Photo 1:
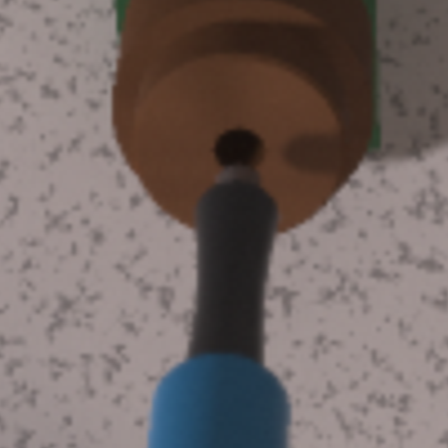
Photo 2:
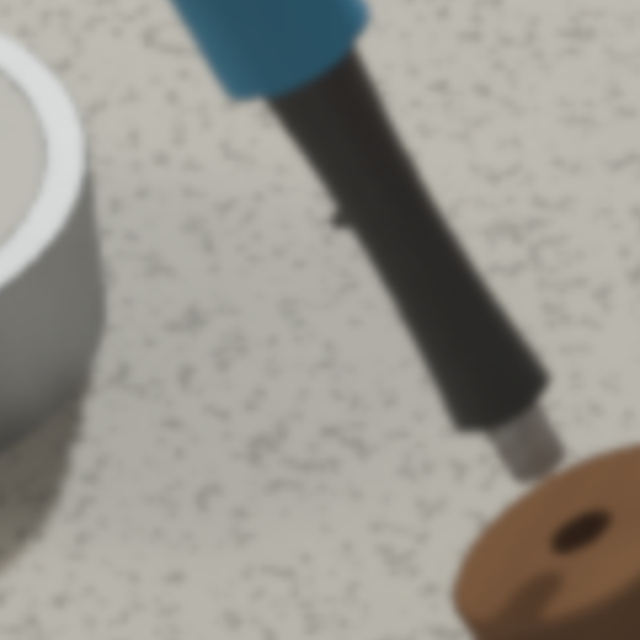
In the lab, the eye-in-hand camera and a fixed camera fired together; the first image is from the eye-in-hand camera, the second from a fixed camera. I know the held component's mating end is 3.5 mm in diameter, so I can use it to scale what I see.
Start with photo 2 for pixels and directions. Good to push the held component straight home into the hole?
Yes. It's lined up and straight, so push it straight in.
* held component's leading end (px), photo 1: [239, 183]
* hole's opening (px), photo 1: [239, 151]
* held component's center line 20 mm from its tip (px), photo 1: [227, 334]
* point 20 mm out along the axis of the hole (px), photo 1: [228, 295]
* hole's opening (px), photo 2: [580, 531]
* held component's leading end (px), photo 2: [539, 465]
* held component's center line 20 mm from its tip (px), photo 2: [372, 179]
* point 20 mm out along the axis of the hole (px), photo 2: [414, 251]
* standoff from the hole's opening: 5.0 mm
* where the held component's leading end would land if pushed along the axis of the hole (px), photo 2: [580, 533]
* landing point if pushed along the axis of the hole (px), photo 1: [242, 149]
